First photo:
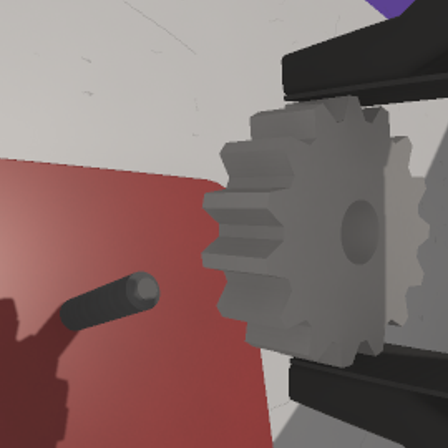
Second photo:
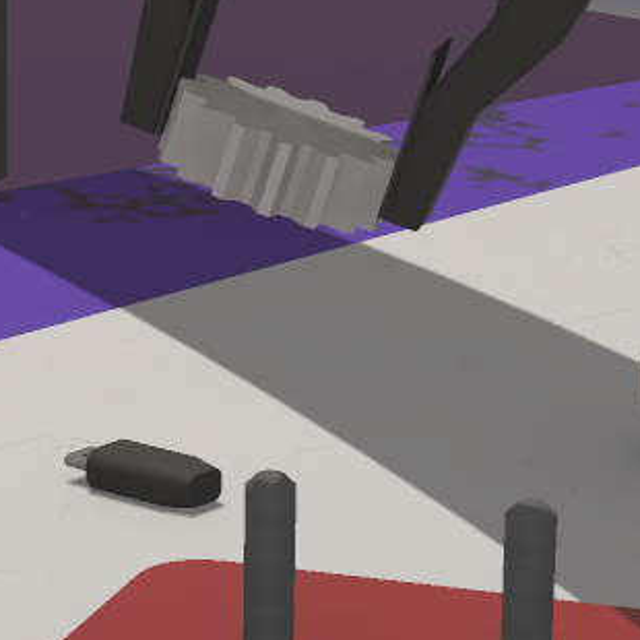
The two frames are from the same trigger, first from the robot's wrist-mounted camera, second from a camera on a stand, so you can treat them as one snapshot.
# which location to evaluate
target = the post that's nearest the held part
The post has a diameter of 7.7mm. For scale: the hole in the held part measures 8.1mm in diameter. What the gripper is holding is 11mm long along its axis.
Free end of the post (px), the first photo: [147, 289]
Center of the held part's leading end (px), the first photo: [296, 229]
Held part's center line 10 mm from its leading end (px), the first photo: [356, 232]
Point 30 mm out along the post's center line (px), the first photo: [247, 253]
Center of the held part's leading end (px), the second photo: [269, 187]
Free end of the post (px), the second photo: [270, 474]
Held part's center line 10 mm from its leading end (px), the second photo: [290, 122]
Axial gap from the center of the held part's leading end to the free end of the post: 44.4 mm
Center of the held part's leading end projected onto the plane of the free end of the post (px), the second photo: [265, 480]
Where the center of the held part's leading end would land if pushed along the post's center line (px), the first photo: [132, 290]
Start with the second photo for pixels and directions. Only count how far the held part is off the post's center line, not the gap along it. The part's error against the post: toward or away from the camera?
Toward
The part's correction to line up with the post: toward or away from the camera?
Away
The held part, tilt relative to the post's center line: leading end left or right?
Left
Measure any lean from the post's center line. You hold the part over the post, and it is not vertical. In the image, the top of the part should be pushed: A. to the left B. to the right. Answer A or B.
A
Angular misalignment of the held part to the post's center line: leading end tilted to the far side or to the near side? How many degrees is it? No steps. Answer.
Far side, 2 degrees
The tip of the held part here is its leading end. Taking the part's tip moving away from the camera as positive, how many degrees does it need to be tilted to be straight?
-2°
